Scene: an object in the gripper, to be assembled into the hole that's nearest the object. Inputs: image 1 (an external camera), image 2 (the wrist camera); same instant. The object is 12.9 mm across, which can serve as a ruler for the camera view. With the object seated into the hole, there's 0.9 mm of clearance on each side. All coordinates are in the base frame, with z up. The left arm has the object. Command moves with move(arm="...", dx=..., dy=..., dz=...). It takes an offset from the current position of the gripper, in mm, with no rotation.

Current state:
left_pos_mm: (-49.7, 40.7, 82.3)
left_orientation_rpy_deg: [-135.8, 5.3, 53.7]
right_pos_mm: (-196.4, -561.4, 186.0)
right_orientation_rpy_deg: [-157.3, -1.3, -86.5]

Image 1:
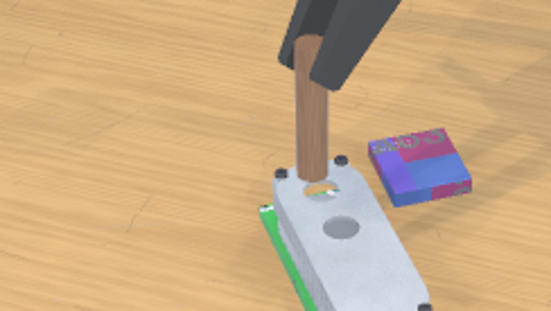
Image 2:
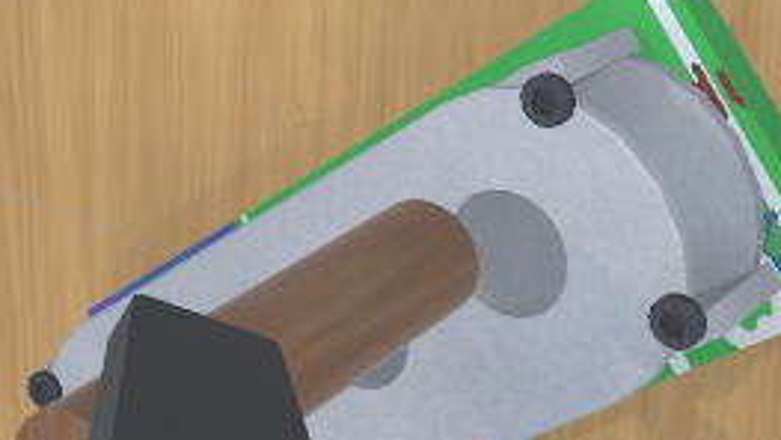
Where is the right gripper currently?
(-196.4, -561.4, 186.0)
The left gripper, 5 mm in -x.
move(arm="left", dx=-5.0, dy=0.0, dz=0.0)
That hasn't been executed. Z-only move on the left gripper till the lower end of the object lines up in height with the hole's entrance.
move(arm="left", dx=0.0, dy=0.0, dz=-11.0)
